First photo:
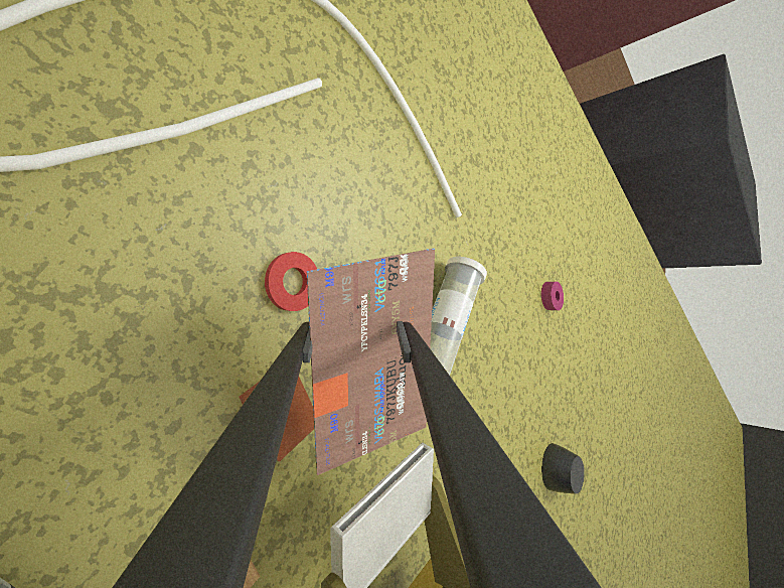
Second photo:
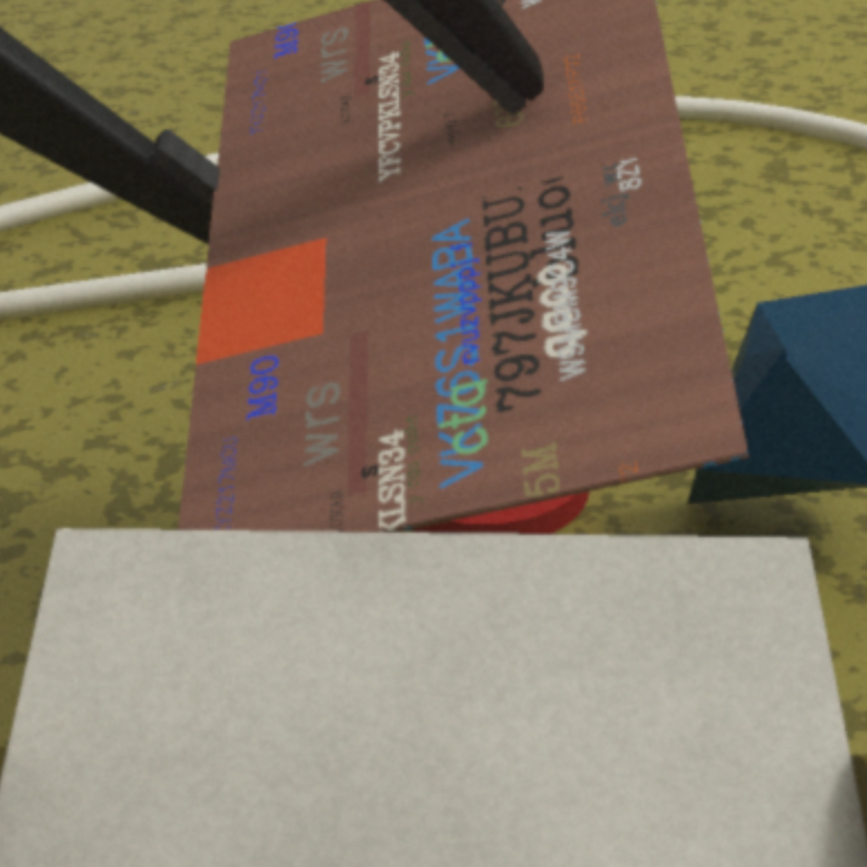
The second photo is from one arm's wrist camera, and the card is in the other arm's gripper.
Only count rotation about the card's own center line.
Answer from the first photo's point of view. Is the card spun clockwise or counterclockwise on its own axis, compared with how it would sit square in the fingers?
Counterclockwise
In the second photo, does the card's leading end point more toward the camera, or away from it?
Toward
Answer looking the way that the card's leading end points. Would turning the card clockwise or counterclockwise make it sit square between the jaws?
Clockwise
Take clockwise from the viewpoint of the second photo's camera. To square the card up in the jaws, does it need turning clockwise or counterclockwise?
Counterclockwise
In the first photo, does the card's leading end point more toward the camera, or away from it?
Away
